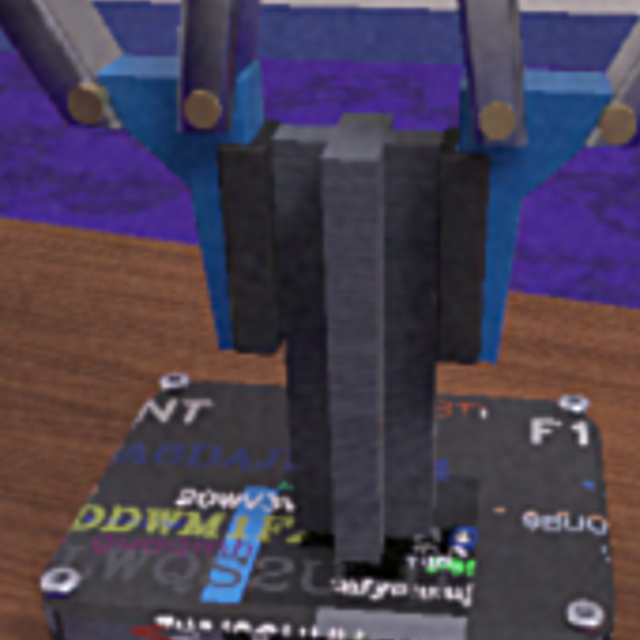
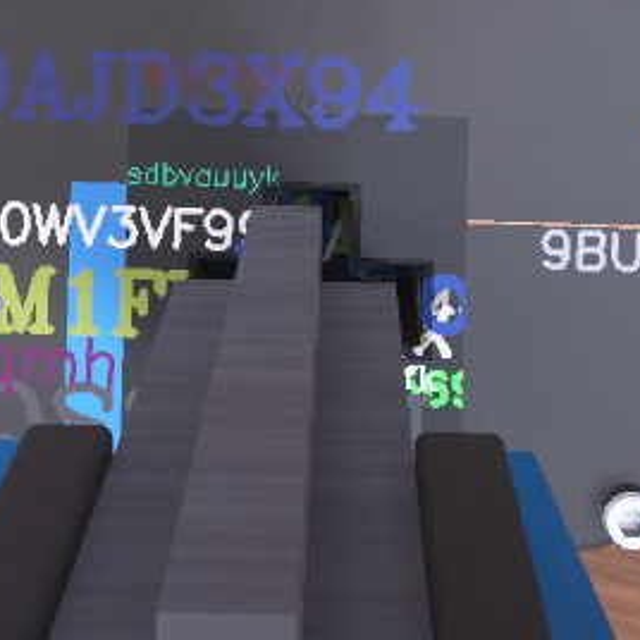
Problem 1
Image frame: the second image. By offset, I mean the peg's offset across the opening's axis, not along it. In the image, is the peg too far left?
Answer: Yes
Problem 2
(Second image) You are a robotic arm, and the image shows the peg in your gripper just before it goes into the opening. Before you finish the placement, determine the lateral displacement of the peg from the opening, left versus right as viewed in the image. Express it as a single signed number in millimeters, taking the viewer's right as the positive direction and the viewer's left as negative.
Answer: -2 mm
